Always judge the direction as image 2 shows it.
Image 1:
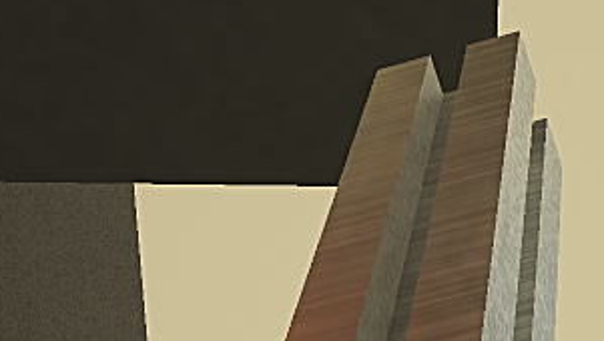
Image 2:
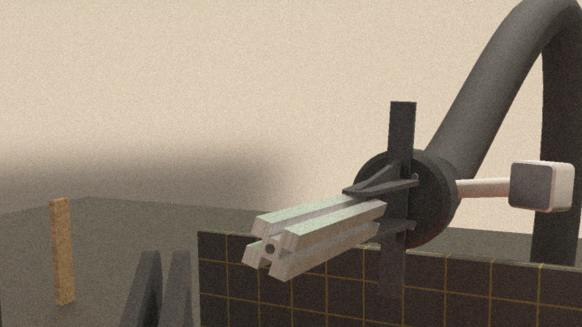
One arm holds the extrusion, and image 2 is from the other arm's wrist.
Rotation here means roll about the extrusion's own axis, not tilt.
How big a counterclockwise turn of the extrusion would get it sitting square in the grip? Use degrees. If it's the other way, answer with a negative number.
+16
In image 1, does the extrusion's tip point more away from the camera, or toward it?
away
